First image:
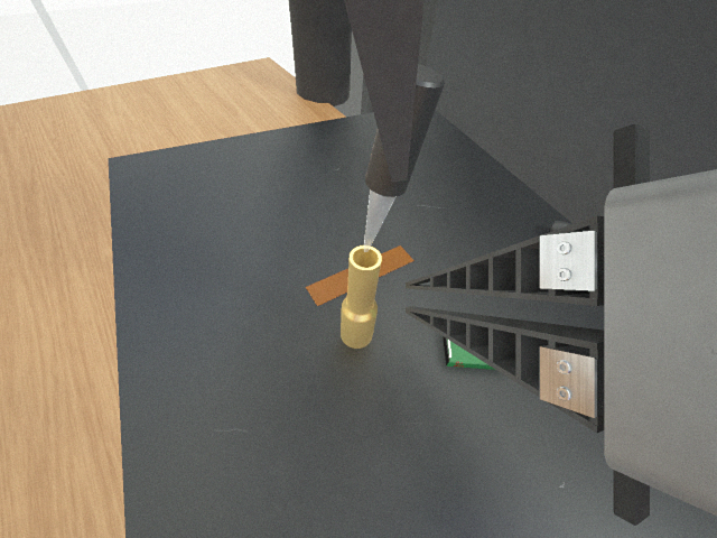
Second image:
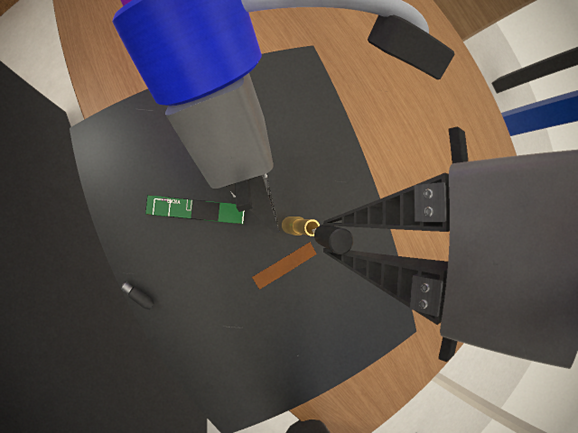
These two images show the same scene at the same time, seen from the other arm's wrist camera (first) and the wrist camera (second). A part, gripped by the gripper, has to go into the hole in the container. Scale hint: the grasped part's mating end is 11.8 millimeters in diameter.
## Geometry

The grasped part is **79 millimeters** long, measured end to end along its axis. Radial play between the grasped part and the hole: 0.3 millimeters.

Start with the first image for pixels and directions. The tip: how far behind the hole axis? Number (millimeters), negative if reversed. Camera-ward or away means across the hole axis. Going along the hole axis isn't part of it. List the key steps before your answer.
The first image: tip at (365, 250), hole at (365, 257)
The second image: tip at (313, 230), hole at (312, 227)
Let g be the gap along the axis, d the offset away from the first image's camera, and s the offset to the right in the first image
s ≈ -0.3 mm
In the first image it looks 3.3 mm out along the axis: 0.66 g + 0.75 d = 3.3
In the second image it looks 2.5 mm across the axis (down is positive): 1.0 d - 0.02 s = 2.5
Solving: g = 2.2 mm, d = 2.5 mm
Final answer: +2.5
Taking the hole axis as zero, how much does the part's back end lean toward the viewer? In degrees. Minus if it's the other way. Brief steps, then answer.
If it were straight, the part would be seen about 42° from end-on
It's seen about 46° from end-on
Its back end leans 46 - 42 = 4° away from the viewer, so its tip points toward the viewer
Final answer: -4
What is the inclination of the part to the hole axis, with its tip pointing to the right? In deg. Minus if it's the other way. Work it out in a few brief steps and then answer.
Tip at (365, 250)
50 mm back along its center line: (393, 157)
If it were straight, that would be at (376, 158)
The difference has a component of 17.3 px to the right
At about 2.72 px/mm, that's 17.3 / 2.72 = 6.4 mm
Its back end leans asin(6.4 / 50) = 7° that way, so its tip points to the left
Final answer: -7
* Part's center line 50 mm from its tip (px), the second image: (328, 236)
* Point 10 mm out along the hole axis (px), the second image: (316, 228)
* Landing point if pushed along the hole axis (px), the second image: (312, 230)
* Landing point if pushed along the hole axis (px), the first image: (365, 253)
